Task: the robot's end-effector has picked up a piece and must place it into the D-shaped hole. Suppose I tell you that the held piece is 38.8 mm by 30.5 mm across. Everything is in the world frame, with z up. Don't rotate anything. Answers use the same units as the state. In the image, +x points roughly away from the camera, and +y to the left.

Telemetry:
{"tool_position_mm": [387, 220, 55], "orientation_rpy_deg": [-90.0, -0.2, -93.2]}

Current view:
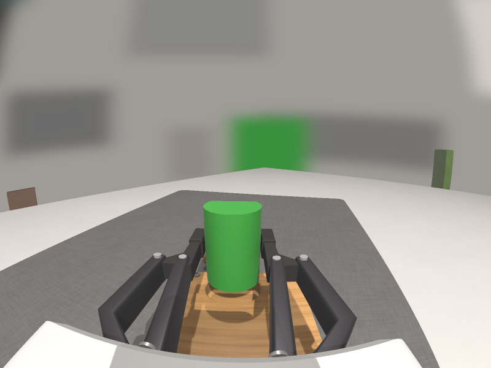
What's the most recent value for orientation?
[-90.0, -0.2, -93.2]
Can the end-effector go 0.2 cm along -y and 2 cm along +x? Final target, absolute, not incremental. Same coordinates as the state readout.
[407, 218, 55]
